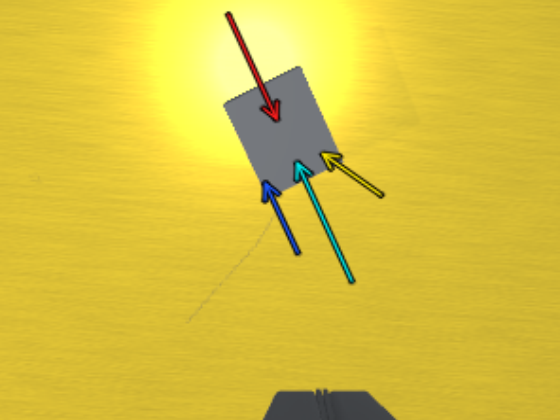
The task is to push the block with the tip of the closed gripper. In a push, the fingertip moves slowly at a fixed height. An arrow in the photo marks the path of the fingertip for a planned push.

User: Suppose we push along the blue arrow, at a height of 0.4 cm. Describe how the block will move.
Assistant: It slides, and turns clockwise by about 10° (seen from above).
